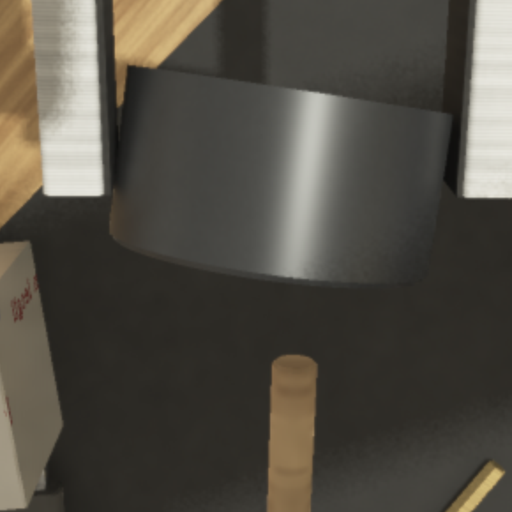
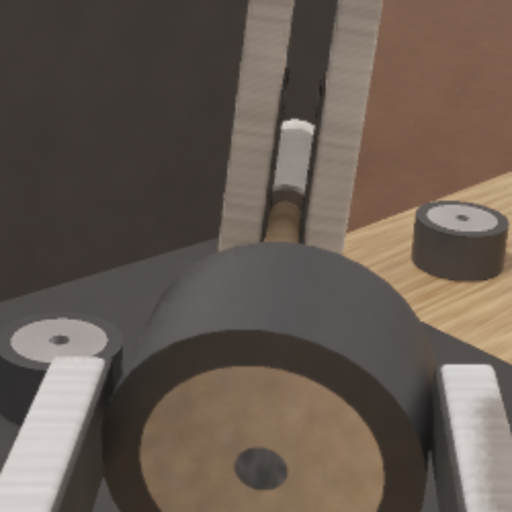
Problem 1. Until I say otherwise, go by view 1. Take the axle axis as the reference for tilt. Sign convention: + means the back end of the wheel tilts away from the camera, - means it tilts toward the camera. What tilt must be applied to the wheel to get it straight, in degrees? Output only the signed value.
-8
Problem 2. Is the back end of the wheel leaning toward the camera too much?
No
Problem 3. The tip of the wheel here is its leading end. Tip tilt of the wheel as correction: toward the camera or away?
As correction, the tip should be tilted 8° away from the camera.
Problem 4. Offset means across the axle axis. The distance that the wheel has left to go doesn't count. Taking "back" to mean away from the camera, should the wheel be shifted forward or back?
back
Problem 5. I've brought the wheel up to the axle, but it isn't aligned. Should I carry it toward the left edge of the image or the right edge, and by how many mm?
The right edge, 3.6 mm
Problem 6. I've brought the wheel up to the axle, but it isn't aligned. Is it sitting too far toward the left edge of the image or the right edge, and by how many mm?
The left edge, 3.6 mm
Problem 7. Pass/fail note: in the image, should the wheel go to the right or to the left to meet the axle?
To the right
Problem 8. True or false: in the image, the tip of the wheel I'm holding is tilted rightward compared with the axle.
False
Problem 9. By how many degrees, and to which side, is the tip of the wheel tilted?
6° to the left
